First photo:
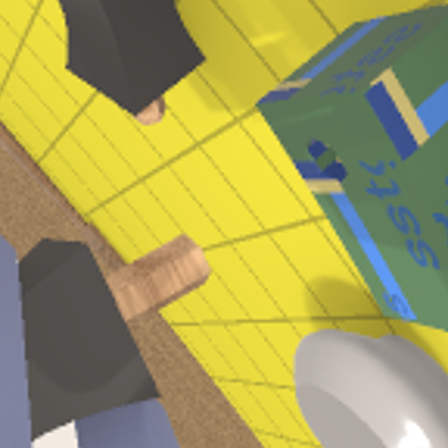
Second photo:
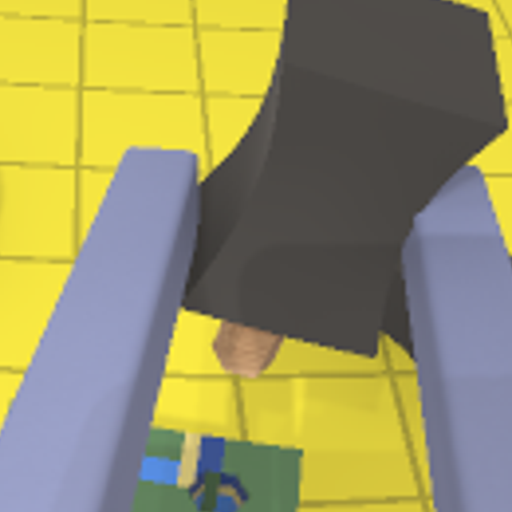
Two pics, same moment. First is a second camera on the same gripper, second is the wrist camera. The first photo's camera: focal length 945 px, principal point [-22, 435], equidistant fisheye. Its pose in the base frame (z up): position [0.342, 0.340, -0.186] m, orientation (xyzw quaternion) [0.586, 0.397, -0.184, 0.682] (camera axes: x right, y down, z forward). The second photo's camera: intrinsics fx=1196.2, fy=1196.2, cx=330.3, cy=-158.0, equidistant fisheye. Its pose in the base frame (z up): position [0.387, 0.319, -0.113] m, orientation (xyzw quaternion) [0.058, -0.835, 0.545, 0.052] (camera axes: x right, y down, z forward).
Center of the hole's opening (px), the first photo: [325, 161]
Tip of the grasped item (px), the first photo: [196, 257]
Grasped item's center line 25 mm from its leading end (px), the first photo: [43, 344]
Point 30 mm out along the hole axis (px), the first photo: [174, 294]
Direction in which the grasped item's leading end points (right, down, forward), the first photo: [0.86, -0.50, 0.06]
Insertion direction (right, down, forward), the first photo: [0.76, -0.65, 0.00]
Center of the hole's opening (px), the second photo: [218, 491]
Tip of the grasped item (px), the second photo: [241, 355]
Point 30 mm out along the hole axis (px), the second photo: [241, 347]
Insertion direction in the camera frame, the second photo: [-0.15, 0.90, 0.40]
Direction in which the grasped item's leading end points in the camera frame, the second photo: [-0.34, 0.86, 0.39]
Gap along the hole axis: 23 mm
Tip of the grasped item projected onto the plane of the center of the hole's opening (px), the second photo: [223, 463]
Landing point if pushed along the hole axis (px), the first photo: [306, 160]
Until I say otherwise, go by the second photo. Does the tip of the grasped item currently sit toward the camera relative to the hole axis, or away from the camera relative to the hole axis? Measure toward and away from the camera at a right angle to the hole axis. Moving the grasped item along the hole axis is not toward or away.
Away
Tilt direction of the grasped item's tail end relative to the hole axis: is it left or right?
Right
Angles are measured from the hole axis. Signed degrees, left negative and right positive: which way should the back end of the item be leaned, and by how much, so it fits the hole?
-11°
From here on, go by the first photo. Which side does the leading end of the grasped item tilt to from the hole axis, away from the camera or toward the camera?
Away
